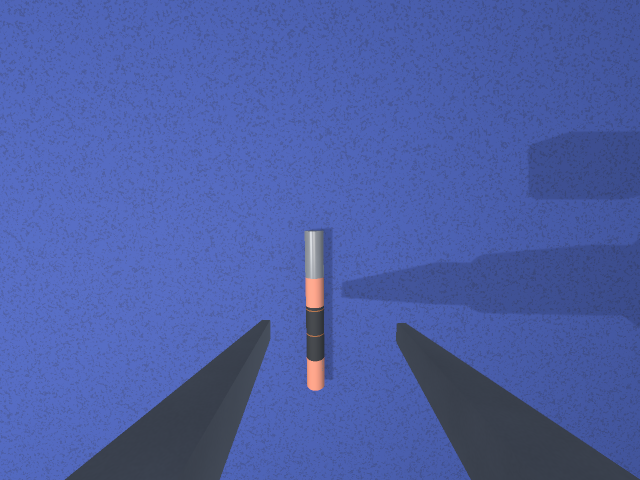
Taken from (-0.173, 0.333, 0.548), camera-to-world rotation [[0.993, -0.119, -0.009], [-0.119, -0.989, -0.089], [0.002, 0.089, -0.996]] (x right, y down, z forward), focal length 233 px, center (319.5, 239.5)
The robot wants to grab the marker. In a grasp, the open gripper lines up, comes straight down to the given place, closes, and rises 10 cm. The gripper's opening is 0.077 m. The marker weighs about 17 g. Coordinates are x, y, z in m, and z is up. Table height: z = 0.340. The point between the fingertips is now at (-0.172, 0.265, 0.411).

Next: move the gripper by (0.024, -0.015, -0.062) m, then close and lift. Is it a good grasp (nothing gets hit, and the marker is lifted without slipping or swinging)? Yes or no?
No

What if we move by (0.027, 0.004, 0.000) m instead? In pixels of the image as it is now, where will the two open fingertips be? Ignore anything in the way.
(314, 317) and (440, 320)

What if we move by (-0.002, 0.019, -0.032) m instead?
(273, 284) and (376, 286)

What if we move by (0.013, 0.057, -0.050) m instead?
(289, 230) and (385, 232)

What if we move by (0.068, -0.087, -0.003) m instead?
(392, 441) and (509, 444)
